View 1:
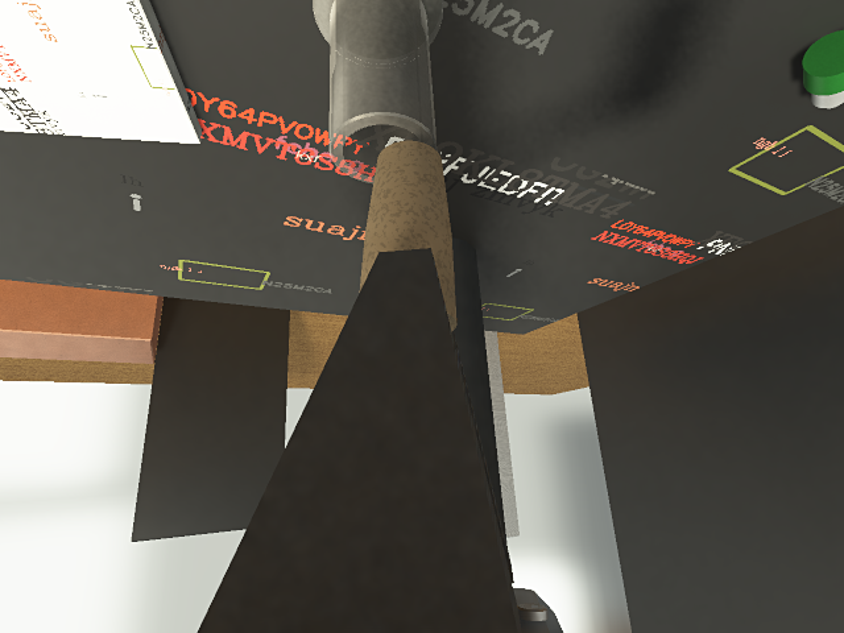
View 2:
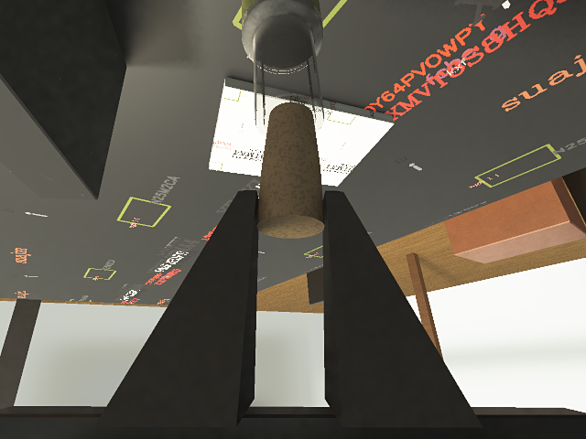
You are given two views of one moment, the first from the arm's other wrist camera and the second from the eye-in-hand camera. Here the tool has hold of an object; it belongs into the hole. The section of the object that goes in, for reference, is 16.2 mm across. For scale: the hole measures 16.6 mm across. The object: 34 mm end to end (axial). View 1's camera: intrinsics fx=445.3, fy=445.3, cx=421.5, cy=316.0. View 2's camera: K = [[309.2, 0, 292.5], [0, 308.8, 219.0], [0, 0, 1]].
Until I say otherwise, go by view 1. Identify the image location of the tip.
[409, 164]
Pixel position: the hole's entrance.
[383, 153]
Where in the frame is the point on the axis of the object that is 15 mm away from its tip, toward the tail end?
[408, 228]
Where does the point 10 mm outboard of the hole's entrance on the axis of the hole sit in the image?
[385, 196]
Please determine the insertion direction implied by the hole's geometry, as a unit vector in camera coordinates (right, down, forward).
[-0.06, -0.95, 0.31]
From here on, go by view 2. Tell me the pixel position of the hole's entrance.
[289, 121]
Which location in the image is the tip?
[291, 118]
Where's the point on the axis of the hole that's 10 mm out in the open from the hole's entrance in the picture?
[292, 147]
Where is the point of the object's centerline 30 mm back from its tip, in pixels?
[290, 211]
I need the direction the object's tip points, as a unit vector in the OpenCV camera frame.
[0.00, -0.93, 0.37]
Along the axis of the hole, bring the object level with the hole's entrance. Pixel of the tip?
[290, 109]
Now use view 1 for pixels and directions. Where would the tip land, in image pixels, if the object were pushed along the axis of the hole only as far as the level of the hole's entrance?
[408, 150]
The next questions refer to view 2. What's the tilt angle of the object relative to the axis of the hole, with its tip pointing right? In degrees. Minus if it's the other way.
4
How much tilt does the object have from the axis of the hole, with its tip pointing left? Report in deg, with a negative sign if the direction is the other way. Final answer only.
-4
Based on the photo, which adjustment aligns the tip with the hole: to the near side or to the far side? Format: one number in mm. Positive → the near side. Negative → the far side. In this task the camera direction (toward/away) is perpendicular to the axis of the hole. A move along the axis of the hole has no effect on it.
-5
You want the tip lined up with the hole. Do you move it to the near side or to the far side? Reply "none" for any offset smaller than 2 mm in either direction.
Far side
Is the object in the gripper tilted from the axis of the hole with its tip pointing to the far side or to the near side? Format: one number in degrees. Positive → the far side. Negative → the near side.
-2
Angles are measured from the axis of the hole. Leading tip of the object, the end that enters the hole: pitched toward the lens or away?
Toward the lens
